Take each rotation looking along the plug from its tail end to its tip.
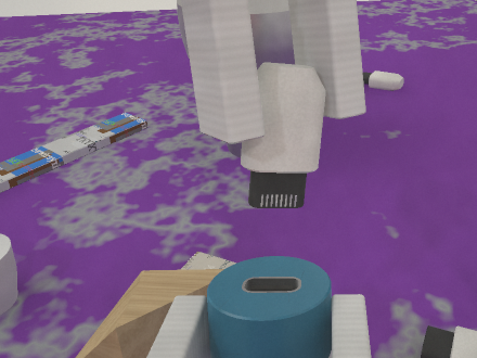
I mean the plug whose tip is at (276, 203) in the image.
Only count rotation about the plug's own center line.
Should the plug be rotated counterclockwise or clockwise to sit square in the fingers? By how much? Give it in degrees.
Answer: counterclockwise, 19°
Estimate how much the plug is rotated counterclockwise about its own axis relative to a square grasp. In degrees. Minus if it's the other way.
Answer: -19
